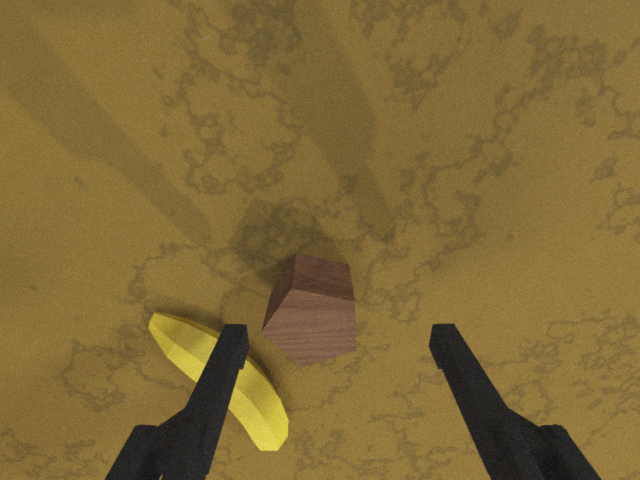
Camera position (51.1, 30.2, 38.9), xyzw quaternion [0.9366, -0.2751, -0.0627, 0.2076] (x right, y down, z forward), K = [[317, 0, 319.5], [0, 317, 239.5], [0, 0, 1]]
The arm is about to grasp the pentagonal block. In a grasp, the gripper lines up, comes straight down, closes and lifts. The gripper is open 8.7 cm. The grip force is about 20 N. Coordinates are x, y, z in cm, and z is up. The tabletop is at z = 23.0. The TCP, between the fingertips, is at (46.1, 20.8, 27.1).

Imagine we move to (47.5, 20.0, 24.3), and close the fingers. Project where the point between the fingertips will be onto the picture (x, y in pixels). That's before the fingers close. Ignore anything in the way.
(366, 300)

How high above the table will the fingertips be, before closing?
1.3 cm

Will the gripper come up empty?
Yes

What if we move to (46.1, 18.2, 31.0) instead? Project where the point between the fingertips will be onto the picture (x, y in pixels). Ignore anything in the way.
(378, 447)

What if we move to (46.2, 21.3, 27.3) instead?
(335, 332)

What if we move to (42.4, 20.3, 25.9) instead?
(285, 355)

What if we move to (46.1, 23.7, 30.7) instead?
(300, 354)
